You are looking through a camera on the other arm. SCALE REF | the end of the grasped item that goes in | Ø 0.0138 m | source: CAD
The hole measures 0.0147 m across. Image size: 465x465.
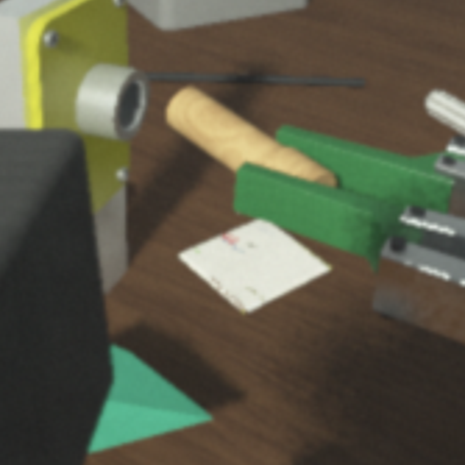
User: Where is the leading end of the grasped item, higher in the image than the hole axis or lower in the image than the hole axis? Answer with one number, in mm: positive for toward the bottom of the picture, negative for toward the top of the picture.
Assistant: -2
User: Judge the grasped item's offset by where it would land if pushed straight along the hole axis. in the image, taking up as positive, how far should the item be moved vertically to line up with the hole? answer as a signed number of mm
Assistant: -2 mm
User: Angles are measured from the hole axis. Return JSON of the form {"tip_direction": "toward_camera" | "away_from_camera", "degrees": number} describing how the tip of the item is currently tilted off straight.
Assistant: {"tip_direction": "away_from_camera", "degrees": 19}
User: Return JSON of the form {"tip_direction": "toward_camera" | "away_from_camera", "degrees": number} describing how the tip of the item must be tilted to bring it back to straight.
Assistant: {"tip_direction": "toward_camera", "degrees": 19}
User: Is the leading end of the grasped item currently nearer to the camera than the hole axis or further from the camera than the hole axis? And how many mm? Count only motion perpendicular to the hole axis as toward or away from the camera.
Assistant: Further, 2 mm
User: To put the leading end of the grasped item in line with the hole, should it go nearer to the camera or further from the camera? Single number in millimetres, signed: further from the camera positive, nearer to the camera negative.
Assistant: -2
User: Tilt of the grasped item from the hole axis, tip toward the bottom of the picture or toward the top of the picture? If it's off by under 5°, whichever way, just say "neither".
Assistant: Up
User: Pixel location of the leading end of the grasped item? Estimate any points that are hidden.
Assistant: [184, 107]
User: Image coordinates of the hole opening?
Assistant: [132, 105]
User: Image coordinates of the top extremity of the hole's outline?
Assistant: [137, 82]
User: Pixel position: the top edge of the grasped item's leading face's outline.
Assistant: [194, 88]
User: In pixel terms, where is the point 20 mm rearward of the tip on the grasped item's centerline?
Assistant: [226, 136]
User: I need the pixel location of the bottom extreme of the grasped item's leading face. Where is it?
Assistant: [174, 127]
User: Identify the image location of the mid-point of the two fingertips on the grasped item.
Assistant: [260, 165]
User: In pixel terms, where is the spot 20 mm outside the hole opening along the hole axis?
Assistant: [190, 116]
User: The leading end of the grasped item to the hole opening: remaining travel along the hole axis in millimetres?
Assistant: 16 mm
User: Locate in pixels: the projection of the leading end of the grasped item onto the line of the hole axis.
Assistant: [180, 114]
